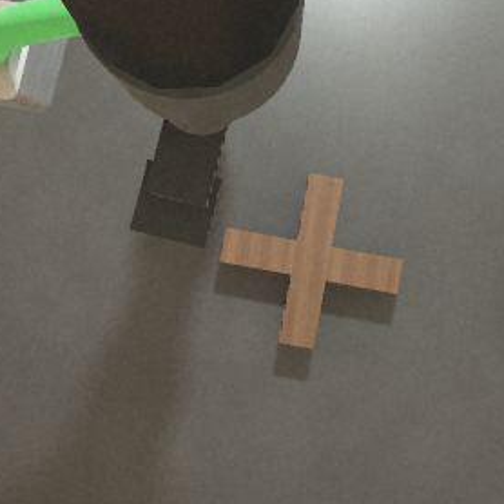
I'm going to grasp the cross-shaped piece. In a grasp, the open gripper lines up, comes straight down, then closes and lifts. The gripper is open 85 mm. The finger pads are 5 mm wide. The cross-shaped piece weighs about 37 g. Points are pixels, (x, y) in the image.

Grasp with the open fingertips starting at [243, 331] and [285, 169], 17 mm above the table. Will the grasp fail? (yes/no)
no
